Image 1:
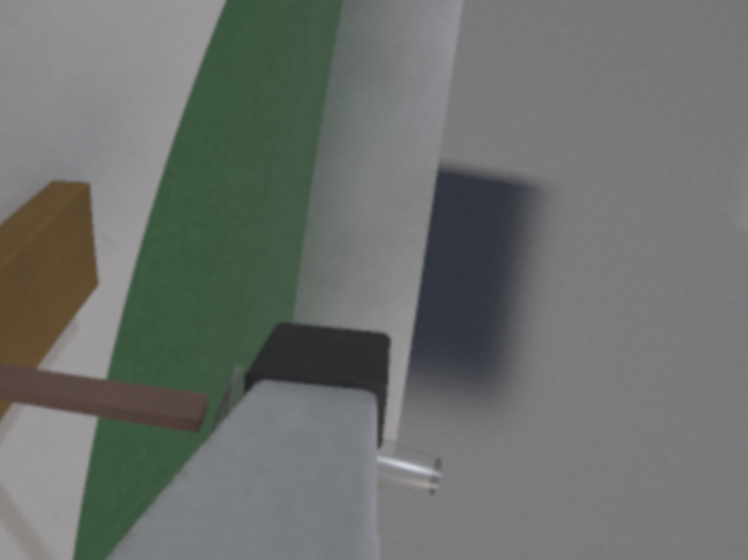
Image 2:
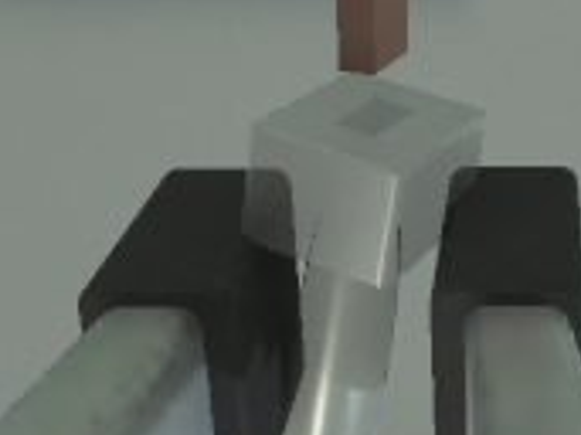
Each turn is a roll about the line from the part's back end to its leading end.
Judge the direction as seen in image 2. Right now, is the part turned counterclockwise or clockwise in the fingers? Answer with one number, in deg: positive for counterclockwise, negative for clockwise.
-20
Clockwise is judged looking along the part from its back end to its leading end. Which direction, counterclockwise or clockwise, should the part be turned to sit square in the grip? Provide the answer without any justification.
Clockwise
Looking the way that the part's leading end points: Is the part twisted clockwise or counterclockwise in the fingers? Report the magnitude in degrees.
Counterclockwise, 20°
